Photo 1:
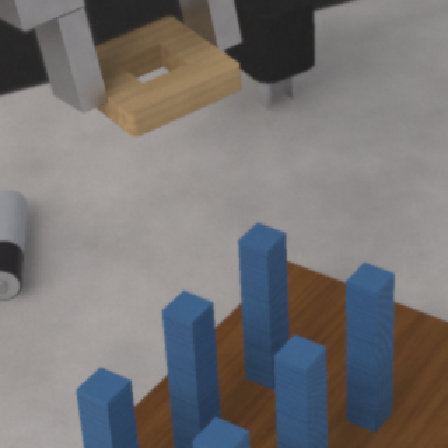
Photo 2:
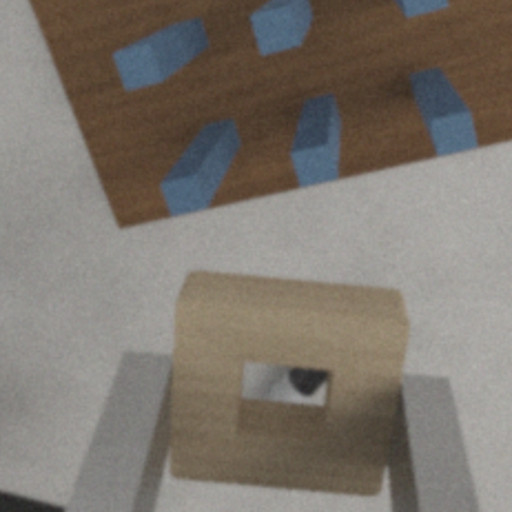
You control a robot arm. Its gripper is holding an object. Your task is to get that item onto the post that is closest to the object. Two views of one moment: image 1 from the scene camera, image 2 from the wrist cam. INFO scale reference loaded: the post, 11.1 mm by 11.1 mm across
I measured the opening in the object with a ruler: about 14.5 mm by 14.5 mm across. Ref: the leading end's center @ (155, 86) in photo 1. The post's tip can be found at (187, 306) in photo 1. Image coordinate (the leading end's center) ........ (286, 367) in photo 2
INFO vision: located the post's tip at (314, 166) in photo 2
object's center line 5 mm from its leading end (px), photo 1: (152, 71)
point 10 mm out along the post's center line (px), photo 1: (185, 280)
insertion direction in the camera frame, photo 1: [-0.03, 0.81, 0.58]
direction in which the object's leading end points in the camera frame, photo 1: [0.02, 0.80, 0.60]
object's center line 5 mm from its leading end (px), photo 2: (284, 389)
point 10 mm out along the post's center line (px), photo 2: (312, 180)
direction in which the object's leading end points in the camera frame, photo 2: [0.02, -0.30, 0.95]
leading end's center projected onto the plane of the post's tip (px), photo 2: (311, 192)
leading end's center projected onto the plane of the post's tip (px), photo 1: (172, 292)
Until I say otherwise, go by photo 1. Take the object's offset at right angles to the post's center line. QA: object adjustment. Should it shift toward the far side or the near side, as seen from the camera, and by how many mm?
Near side, 7.0 mm
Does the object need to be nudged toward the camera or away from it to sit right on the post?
Toward it
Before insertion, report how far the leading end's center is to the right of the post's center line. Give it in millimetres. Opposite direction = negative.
-4.3
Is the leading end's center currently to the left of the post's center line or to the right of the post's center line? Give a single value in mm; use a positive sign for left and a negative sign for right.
4.3
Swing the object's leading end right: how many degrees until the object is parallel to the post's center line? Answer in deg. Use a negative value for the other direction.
-3
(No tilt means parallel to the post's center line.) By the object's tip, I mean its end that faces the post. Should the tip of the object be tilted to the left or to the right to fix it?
The tip should be tilted to the left.
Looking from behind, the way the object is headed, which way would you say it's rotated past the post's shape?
Clockwise.
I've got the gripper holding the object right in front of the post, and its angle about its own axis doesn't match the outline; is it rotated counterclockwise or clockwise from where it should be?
It's rotated 21° clockwise from where it should be.
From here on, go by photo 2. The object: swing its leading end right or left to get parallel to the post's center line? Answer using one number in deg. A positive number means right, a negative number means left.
3
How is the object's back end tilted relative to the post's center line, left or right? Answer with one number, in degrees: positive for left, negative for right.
-3
